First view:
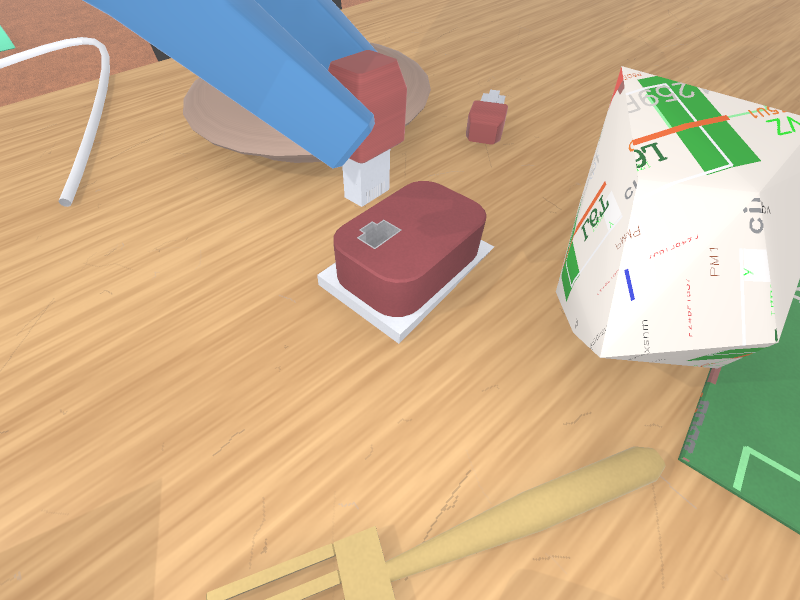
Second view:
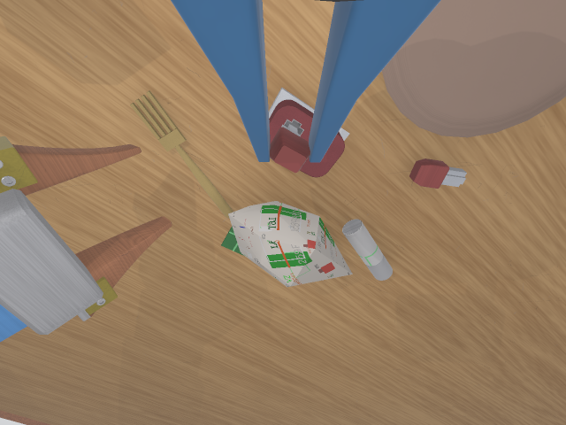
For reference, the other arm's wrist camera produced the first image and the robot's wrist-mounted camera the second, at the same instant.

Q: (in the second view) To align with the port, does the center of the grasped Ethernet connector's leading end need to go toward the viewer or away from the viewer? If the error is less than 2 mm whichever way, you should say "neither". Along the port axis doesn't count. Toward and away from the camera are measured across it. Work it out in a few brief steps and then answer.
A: The second view: tip at (288, 134), port at (292, 130)
The first view: tip at (367, 194), port at (379, 233)
Let g be the gap along the axis, d the offset away from the second view's camera, and s the offset to the right in the second view
s ≈ -2.7 mm
In the second view it looks 2.1 mm out along the axis: 0.32 g + 0.95 d + 0.02 s = 2.1
In the first view it looks 11.2 mm out along the axis: 0.77 g - 0.05 d + 0.63 s = 11.2
Solving: g = 16.5 mm, d = -3.3 mm
So: away
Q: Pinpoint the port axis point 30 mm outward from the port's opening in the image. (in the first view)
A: (380, 145)
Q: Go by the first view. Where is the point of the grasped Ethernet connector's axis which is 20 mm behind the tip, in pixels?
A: (365, 125)
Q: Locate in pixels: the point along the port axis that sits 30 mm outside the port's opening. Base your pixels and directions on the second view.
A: (294, 148)
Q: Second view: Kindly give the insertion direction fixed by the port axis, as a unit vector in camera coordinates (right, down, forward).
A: [0.00, -0.60, 0.80]
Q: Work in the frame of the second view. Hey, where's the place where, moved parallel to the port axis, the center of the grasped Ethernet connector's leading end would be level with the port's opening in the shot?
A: (287, 125)
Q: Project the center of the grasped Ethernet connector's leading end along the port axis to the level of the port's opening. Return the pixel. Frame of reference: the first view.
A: (368, 238)
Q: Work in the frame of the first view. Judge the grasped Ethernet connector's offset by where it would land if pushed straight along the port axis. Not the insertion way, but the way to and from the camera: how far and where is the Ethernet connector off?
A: 2.4 mm too close to the camera
